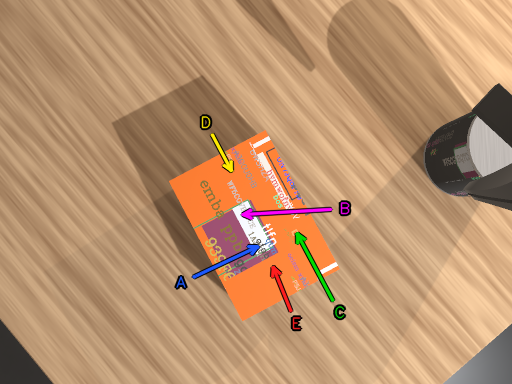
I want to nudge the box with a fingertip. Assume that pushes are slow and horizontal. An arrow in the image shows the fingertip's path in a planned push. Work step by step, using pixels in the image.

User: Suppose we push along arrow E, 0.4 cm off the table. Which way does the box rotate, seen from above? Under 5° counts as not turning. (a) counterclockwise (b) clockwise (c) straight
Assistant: Center of mass: [254, 224]
Path: [290, 310] to [273, 267]
Looking along the push, its line passes 0.1 cm right of the center of mass.
That leaves almost no lever to turn it.
Answer: c
